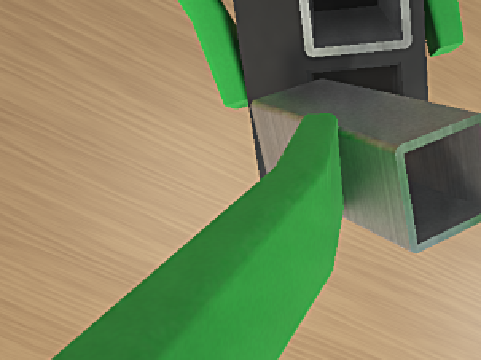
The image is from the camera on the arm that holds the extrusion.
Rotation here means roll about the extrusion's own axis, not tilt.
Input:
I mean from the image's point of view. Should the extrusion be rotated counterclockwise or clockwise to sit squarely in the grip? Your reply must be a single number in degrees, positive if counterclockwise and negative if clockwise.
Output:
-8.9

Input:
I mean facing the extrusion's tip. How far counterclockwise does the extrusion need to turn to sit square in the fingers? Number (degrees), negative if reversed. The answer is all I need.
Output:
8.9
